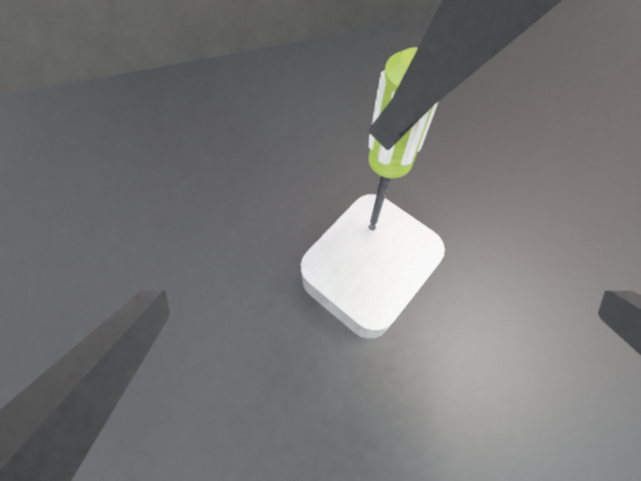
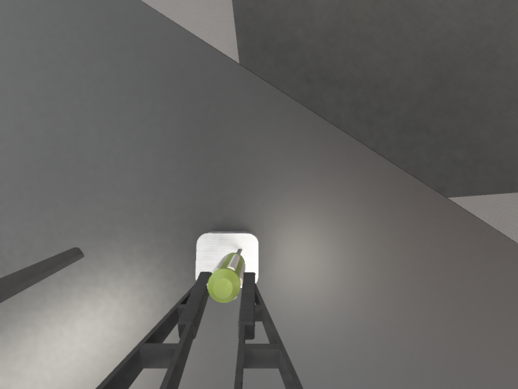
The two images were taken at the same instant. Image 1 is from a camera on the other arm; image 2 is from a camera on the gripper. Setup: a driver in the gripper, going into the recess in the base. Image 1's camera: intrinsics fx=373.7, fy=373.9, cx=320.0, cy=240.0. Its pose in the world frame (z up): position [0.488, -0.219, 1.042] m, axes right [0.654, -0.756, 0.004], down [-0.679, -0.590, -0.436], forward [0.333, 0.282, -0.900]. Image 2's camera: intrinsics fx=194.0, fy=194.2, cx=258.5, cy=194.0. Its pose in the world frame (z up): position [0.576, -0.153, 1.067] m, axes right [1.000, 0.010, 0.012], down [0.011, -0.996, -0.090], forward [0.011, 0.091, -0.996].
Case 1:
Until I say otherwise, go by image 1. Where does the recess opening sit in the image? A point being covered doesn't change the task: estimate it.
(372, 227)
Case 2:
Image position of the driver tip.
(373, 222)
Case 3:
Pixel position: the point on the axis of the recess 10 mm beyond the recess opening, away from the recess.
(375, 215)
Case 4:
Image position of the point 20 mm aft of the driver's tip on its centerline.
(380, 197)
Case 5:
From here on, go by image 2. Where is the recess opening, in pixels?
(240, 249)
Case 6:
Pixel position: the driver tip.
(239, 250)
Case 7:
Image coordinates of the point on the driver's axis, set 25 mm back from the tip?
(236, 257)
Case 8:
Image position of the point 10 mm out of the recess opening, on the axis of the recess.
(239, 252)
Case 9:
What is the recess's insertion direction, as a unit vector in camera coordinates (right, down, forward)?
[-0.01, 0.09, 1.00]
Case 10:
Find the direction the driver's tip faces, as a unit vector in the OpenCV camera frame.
[-0.01, 0.09, 1.00]
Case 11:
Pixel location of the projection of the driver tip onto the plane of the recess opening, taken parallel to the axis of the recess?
(240, 249)
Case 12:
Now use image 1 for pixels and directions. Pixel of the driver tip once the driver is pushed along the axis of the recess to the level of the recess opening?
(372, 227)
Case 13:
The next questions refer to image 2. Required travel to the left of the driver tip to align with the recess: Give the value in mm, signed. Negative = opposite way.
-0.1
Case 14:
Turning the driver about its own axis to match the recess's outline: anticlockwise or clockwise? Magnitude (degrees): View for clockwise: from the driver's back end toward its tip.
Unclear from this view: probably between 19° clockwise and 14° anticlockwise. A closer look or another angle would help.
